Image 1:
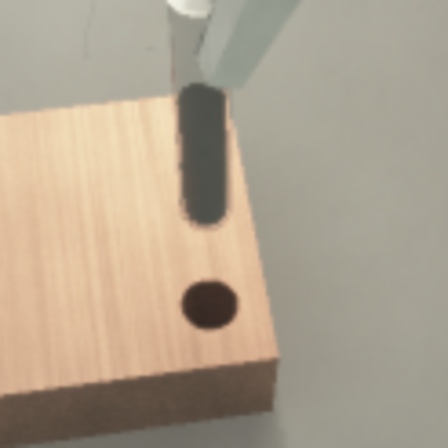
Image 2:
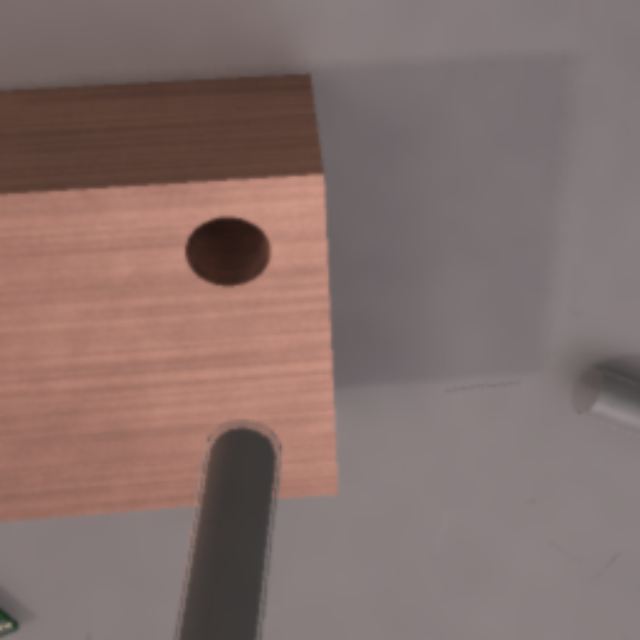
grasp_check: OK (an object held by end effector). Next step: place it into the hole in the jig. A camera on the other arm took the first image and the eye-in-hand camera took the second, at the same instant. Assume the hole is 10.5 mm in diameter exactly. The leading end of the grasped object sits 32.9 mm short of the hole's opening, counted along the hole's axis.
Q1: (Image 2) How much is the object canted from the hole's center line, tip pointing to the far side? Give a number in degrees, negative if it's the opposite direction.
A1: -1
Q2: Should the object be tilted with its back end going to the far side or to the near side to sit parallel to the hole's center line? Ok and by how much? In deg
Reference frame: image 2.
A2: near side, 1°
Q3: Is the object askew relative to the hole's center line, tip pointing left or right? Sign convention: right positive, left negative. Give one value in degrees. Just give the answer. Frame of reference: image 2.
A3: 7
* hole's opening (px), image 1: [209, 304]
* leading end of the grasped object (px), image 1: [205, 213]
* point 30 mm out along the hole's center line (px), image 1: [210, 217]
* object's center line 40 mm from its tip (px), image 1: [199, 25]
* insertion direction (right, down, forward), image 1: [-0.03, 0.50, 0.86]
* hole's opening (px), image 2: [228, 252]
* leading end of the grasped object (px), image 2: [244, 444]
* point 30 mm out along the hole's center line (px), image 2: [234, 419]
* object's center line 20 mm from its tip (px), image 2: [224, 593]
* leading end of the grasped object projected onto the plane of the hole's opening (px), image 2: [236, 257]
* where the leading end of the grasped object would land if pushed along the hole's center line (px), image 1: [205, 309]
